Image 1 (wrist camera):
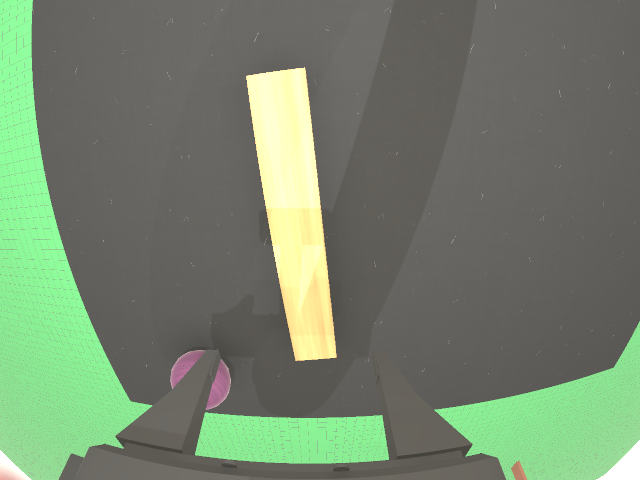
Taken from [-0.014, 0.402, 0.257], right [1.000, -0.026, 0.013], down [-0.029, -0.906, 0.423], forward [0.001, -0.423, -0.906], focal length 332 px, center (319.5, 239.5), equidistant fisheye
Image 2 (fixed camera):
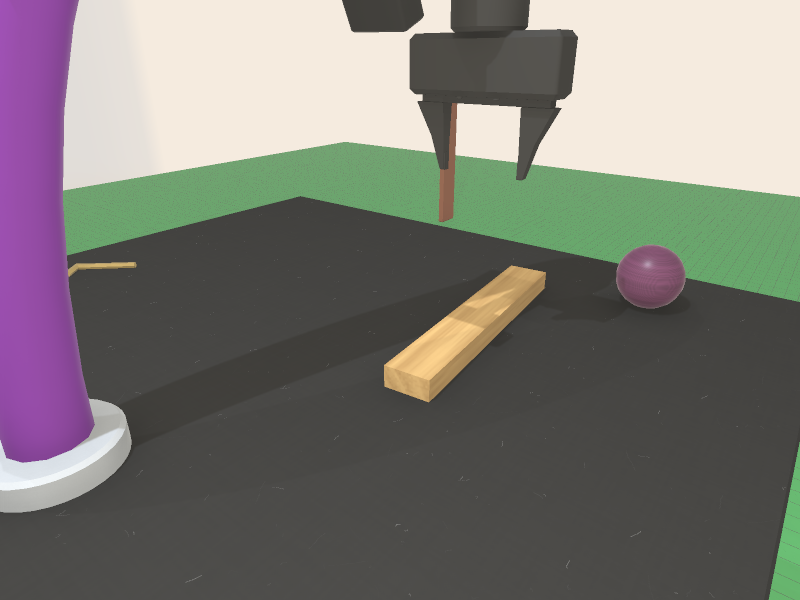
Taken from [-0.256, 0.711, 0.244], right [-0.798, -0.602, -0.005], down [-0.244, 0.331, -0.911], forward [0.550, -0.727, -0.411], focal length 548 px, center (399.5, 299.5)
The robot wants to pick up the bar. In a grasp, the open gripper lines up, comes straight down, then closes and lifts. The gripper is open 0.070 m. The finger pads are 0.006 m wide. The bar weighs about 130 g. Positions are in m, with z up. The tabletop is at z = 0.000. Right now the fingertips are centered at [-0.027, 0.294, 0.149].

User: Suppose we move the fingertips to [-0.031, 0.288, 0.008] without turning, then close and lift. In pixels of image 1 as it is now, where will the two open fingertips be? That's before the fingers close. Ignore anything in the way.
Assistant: [257, 238] and [341, 238]

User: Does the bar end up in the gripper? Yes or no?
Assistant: Yes
